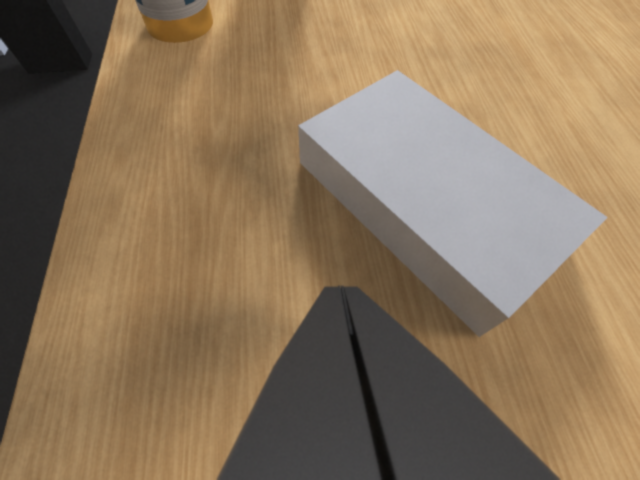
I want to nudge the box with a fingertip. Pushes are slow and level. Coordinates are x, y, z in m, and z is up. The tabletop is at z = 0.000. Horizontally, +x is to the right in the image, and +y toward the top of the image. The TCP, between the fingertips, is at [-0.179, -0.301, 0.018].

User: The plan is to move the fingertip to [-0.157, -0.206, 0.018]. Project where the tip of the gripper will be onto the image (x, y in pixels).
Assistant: [377, 127]

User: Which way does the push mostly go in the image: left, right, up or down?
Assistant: up

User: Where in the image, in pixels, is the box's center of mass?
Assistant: [433, 186]

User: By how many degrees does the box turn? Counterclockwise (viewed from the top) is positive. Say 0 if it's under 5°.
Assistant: -32
